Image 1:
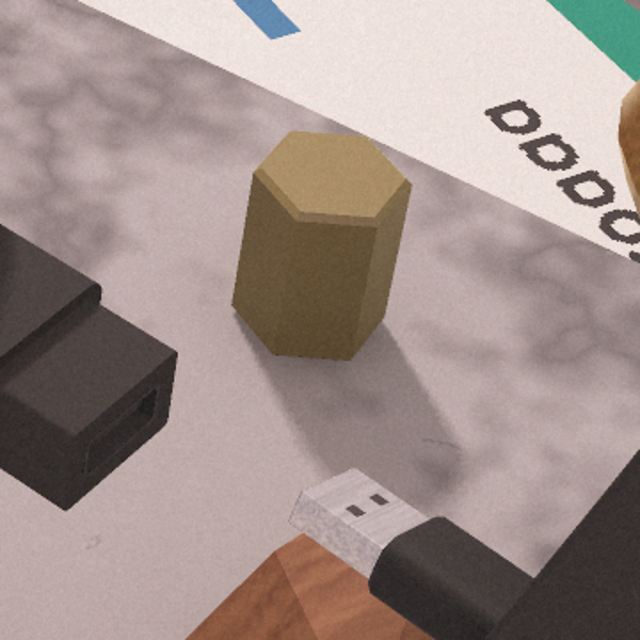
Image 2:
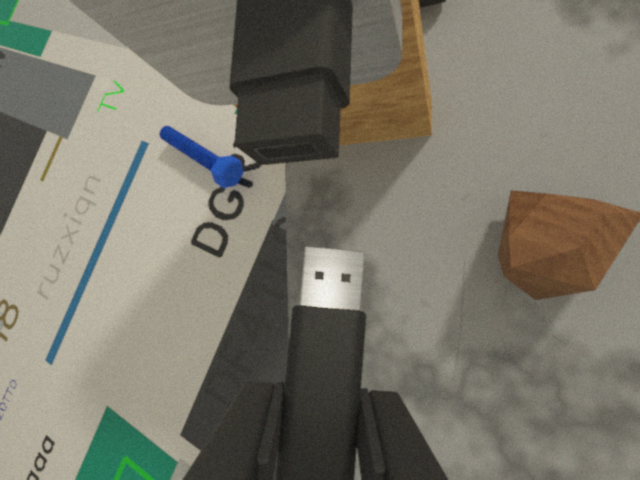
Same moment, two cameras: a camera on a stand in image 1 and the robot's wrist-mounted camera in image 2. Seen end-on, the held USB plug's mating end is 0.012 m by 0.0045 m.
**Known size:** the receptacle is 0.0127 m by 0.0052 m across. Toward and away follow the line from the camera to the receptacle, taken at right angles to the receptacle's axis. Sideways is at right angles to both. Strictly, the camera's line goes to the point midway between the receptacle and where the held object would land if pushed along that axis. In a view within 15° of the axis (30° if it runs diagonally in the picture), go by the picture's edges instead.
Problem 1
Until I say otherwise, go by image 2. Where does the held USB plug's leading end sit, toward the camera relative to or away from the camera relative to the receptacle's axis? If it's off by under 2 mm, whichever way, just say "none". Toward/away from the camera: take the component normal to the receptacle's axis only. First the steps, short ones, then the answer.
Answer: Image 2: tip at (334, 249), receptacle at (287, 151)
Image 1: tip at (321, 493), receptacle at (121, 430)
Let g be the gap along the axis, d the offset away from image 2's camera, and s the offset to the right in image 2
s ≈ 11.0 mm
In image 2 it looks 19.0 mm out along the axis: 0.92 g + 0.39 d - 0.03 s = 19.0
In image 1 it looks -6.3 mm across the axis (down is positive): 0.88 d - 0.47 s = -6.3
Solving: g = 21.6 mm, d = -1.3 mm
=> none
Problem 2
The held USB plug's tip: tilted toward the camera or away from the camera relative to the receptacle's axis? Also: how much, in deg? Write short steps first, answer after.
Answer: If it were straight, the held USB plug would be seen about 81° from end-on
It's seen about 83° from end-on
Its rear end leans 83 - 81 = 2° away from the camera, so its tip points toward the camera
=> Toward, 2°
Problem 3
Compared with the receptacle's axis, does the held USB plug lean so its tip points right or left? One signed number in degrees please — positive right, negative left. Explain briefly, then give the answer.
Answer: Tip at (334, 249)
30 mm back along its center line: (321, 400)
If it were straight, that would be at (328, 402)
The difference has a component of 7.1 px left
At about 5.11 px/mm, that's 7.1 / 5.11 = 1.4 mm
Its rear end leans asin(1.4 / 30) = 3° that way, so its tip points right
=> 3
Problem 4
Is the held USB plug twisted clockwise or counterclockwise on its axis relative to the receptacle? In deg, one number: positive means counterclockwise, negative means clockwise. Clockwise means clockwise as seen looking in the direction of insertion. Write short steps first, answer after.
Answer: Across its tip, its midline runs from (305, 247) to (363, 252)
Matched to the receptacle, that would run from (307, 248) to (362, 251)
So it's rolled about 20° clockwise
=> -20
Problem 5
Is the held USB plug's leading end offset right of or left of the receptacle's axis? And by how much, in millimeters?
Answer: Right, 11.0 mm
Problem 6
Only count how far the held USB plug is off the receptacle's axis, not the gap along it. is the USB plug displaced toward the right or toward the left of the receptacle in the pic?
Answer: toward the right
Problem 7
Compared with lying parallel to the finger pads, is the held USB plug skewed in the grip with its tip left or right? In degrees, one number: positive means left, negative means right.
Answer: -1
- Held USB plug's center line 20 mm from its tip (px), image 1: (461, 592)
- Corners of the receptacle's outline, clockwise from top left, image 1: (89, 443), (156, 386), (152, 418), (85, 475)
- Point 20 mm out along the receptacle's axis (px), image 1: (260, 519)
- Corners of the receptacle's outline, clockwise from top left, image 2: (255, 149), (310, 143), (318, 152), (267, 158)
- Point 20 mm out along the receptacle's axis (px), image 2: (282, 241)
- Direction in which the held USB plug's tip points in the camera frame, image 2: [0.09, -0.99, 0.13]
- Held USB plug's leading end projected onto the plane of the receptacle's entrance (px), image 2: (338, 151)
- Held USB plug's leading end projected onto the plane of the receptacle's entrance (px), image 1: (173, 401)
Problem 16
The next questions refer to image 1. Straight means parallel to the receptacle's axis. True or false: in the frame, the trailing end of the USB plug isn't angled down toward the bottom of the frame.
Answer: False
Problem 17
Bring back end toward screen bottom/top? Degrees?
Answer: Toward screen top, 3°
